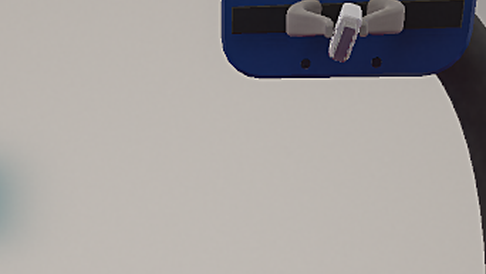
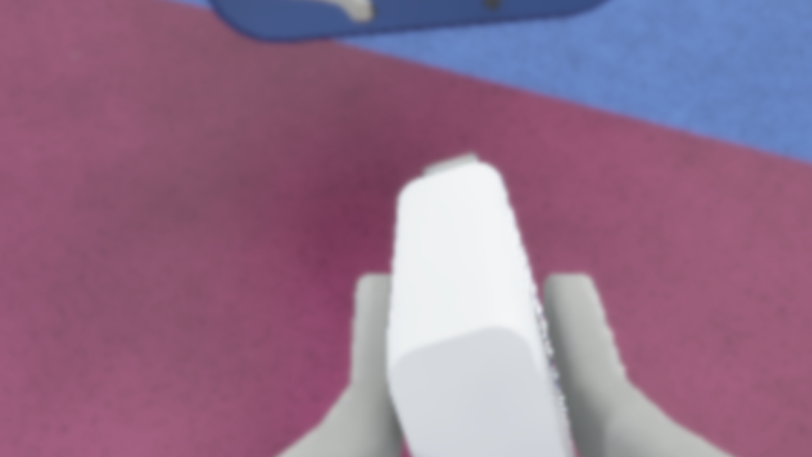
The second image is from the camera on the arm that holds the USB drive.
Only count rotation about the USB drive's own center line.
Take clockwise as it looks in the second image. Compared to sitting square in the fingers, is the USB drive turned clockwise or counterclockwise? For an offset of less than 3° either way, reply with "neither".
counterclockwise
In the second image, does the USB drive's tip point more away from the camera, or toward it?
away
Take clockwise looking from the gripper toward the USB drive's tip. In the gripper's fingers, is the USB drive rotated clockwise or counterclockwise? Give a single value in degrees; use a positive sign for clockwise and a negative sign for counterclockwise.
-18
